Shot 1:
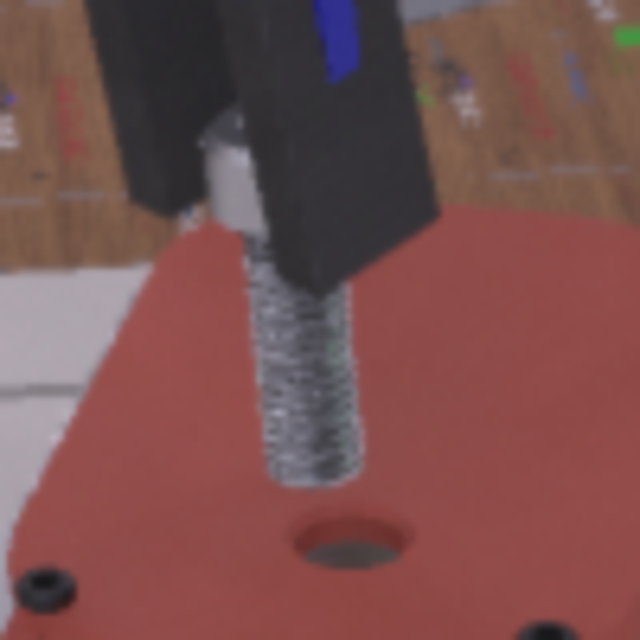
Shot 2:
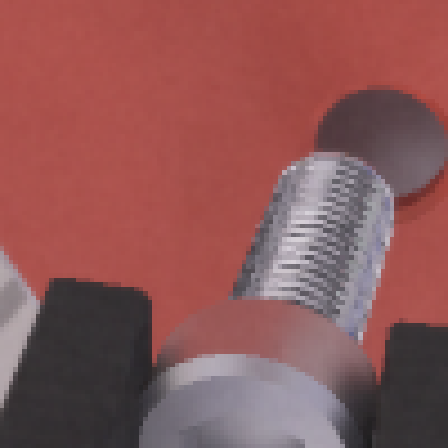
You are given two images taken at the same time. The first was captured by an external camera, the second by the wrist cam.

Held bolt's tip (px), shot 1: (315, 468)
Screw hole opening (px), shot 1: (350, 535)
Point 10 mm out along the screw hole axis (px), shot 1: (347, 423)
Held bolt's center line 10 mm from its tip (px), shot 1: (304, 355)
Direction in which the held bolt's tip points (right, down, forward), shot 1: [0.11, 0.95, 0.28]
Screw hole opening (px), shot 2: (380, 154)
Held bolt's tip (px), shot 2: (335, 205)
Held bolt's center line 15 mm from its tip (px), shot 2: (294, 319)
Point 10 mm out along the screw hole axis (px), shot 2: (367, 216)
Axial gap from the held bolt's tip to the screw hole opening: 6 mm
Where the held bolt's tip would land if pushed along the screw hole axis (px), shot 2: (343, 170)
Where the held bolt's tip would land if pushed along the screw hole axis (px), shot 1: (316, 531)
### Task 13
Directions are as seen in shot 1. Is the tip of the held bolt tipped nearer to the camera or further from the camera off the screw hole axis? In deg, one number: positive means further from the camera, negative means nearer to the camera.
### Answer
0
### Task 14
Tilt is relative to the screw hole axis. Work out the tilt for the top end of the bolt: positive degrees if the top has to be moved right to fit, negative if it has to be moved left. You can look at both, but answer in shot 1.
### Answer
+4°
